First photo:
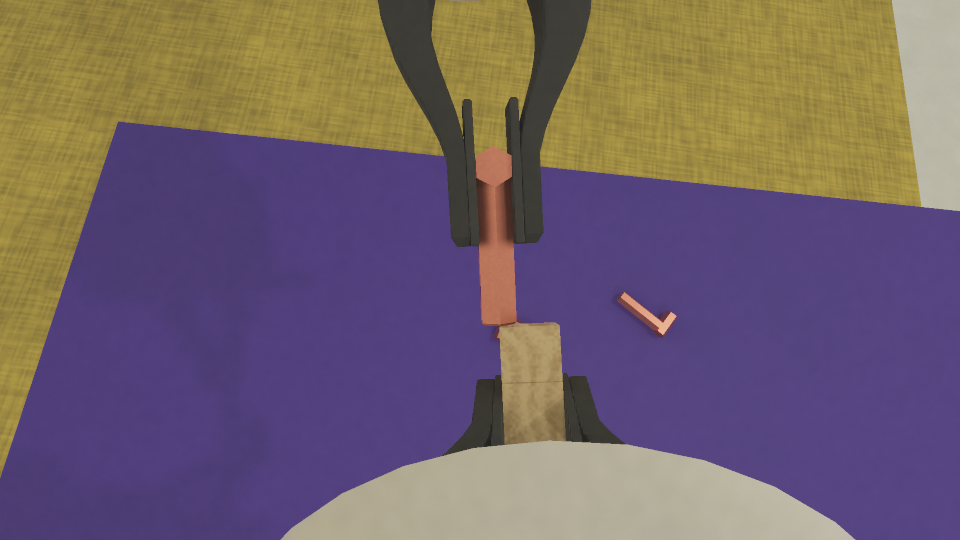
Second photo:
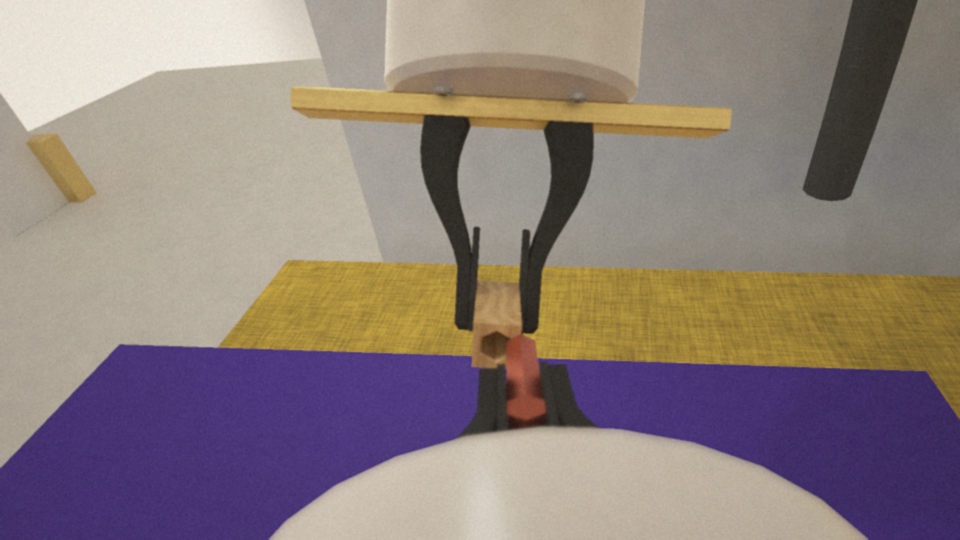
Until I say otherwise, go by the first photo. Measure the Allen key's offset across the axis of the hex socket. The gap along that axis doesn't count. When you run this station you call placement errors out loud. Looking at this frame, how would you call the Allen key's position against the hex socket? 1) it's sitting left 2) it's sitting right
1
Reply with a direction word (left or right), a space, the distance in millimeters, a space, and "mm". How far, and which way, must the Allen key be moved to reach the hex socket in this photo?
right 6 mm
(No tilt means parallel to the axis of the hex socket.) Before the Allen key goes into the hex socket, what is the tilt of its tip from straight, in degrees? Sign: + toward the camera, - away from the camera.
-7°
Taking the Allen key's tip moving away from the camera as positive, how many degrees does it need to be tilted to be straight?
-7°
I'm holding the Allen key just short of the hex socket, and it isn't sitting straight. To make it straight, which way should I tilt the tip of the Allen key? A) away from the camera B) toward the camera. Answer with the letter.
B
